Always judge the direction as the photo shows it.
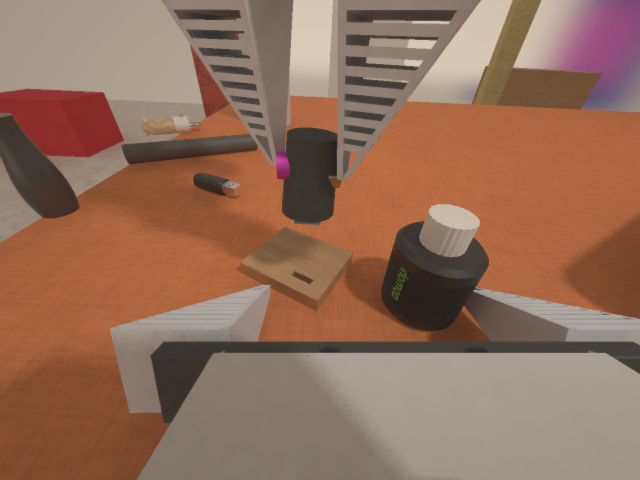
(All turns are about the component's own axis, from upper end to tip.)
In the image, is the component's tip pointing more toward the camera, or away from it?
away
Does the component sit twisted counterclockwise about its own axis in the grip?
yes
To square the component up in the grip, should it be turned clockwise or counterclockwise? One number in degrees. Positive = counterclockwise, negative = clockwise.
-27
